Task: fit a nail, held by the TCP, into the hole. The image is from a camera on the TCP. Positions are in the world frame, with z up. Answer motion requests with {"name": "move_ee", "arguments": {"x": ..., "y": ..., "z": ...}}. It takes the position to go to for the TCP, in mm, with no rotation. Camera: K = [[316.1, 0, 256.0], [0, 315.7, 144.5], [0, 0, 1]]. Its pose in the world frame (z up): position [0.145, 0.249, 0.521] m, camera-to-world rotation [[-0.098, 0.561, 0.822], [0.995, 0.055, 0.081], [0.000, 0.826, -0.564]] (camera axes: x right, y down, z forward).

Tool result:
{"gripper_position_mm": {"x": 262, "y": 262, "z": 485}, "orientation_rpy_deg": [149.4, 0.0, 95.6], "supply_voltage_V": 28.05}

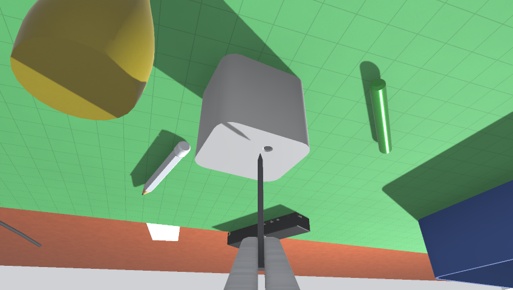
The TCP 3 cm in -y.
{"name": "move_ee", "arguments": {"x": 262, "y": 232, "z": 485}}
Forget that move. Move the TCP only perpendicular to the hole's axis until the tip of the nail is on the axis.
{"name": "move_ee", "arguments": {"x": 263, "y": 266, "z": 485}}
